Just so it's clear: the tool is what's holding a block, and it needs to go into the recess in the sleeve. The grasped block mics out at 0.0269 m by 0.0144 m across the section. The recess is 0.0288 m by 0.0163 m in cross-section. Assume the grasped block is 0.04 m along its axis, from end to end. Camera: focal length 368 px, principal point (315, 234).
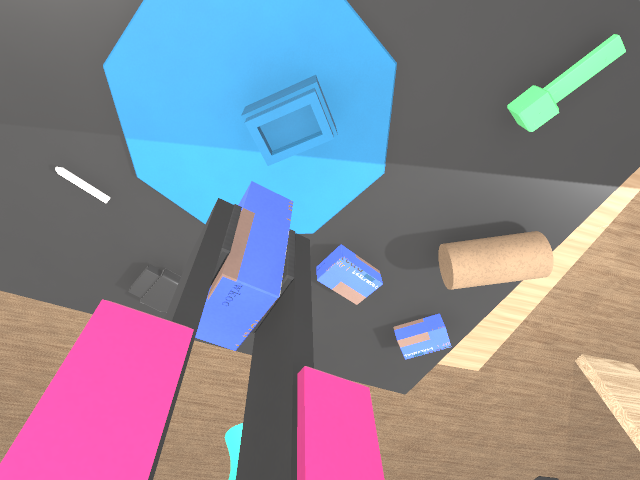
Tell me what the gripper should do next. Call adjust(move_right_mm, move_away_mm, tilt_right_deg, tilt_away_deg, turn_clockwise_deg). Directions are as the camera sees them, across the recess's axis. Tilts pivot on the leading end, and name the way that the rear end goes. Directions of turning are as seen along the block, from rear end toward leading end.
adjust(9.0, -4.7, 3, -6, 37)
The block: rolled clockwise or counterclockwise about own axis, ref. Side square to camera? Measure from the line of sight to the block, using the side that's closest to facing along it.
clockwise
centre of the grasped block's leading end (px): (255, 219)
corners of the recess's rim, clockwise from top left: (256, 127), (310, 104), (322, 134), (271, 155)
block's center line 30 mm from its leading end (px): (237, 288)
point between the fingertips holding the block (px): (249, 245)
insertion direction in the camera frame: [-0.03, -0.57, 0.82]
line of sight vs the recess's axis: 19°
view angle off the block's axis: 39°
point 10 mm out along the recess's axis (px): (289, 138)
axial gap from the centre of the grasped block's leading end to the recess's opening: 77.9 mm
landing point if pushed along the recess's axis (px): (271, 136)
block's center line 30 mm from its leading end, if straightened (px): (243, 280)
